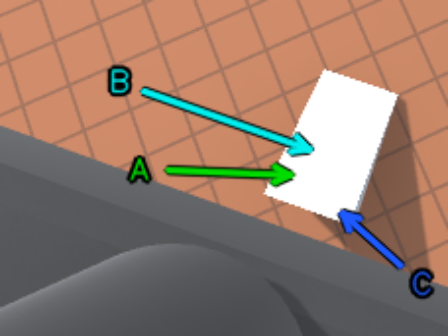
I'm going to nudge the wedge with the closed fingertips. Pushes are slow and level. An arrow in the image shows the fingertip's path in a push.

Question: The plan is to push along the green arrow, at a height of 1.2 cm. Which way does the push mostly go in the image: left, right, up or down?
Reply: right

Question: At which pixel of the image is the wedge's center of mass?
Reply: [332, 155]

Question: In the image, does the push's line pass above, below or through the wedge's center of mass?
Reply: Below it

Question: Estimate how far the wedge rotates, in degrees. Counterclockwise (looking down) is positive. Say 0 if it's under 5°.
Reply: 9
